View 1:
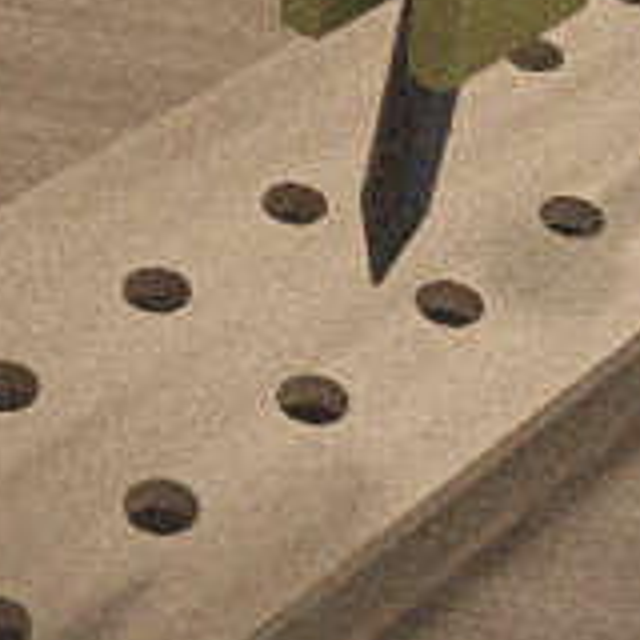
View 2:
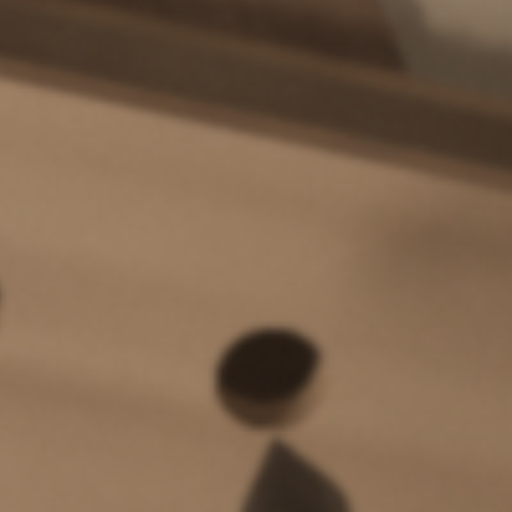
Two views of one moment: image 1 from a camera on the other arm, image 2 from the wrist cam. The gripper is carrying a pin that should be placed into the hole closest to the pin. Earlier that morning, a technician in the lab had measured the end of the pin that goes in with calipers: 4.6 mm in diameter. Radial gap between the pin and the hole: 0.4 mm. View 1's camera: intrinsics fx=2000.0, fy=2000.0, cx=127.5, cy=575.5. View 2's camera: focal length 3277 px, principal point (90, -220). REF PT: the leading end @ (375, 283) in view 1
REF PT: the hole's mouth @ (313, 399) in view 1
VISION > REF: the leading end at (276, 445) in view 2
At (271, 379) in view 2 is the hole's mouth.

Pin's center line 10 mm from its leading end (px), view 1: (403, 165)
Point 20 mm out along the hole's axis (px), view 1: (355, 174)
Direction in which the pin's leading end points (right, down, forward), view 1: [-0.08, 0.64, 0.77]
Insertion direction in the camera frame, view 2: [-0.04, -0.27, 0.96]
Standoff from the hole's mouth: 11 mm
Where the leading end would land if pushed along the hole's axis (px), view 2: (251, 330)
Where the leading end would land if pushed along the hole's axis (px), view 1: (350, 405)

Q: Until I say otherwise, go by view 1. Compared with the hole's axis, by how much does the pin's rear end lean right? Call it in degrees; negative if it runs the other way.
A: +1
